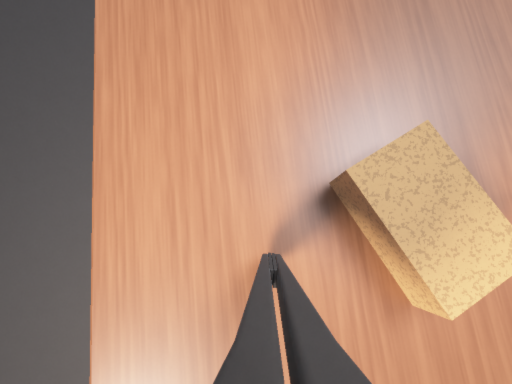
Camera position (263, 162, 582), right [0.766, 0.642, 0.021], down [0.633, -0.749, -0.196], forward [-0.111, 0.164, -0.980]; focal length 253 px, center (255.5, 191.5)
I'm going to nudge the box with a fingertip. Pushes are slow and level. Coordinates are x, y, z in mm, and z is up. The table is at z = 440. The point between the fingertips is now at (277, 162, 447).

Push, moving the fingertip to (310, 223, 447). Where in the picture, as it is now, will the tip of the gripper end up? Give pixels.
(388, 212)

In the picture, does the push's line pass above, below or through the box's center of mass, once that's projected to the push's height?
Above it

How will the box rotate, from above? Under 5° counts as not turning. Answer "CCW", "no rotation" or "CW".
CW
